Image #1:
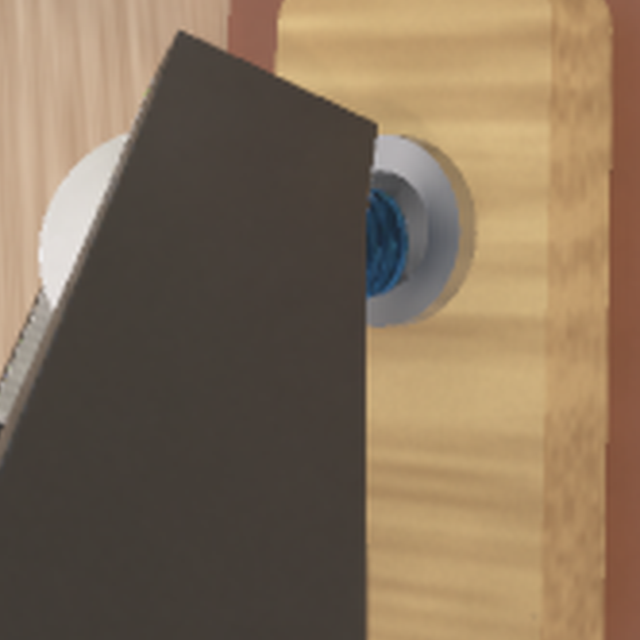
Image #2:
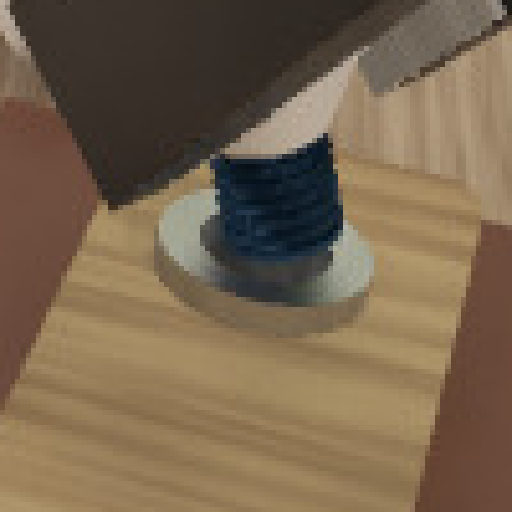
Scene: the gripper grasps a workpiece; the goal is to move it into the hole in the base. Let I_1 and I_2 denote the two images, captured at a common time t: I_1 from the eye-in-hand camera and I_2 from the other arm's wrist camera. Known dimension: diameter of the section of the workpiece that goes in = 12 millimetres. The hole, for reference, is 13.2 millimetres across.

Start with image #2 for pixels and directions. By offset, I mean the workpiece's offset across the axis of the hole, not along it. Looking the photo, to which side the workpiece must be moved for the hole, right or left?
Left
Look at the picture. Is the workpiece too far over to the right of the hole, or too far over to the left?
right
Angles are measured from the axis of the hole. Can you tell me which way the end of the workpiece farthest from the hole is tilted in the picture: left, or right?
Left
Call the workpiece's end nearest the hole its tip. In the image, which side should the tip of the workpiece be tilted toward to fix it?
Left
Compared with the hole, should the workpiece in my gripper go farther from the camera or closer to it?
It should go farther from the camera.
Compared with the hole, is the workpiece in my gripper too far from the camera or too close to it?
It's too close to the camera.
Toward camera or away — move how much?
1 mm away from the camera.
